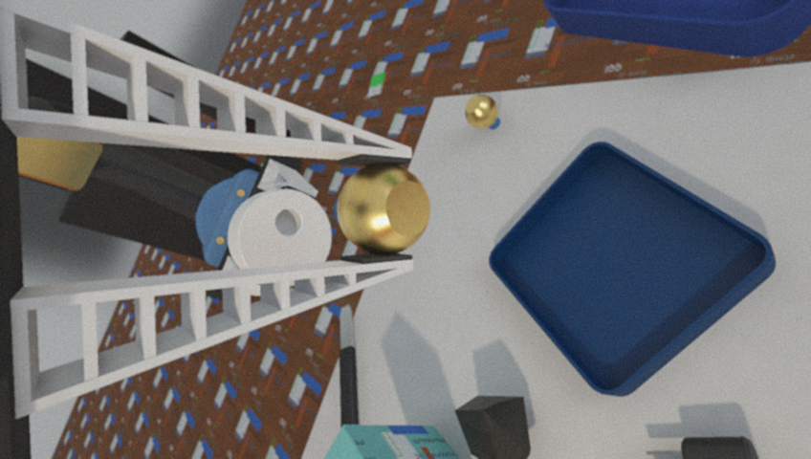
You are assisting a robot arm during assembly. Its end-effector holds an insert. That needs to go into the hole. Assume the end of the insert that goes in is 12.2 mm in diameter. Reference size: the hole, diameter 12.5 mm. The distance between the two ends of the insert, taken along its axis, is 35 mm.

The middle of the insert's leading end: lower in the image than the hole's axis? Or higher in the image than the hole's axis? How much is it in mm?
Higher, 4.0 mm
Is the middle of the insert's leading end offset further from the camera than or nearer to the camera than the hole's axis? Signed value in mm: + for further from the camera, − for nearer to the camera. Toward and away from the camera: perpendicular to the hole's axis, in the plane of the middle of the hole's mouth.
-1.4
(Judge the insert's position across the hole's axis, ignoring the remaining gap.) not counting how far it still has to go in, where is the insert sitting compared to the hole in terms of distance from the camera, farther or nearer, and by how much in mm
nearer, 1.4 mm
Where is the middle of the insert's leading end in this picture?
(348, 211)
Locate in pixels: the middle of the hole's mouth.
(289, 222)
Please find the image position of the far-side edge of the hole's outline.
(301, 221)
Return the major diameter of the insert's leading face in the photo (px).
33 px
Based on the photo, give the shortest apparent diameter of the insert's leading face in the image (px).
28 px
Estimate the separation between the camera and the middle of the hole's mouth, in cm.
20.4 cm
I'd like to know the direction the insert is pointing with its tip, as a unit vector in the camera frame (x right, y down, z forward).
[-0.61, -0.01, 0.80]
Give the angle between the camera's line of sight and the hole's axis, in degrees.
21.9°
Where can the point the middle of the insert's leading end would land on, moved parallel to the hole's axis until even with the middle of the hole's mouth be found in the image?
(286, 213)
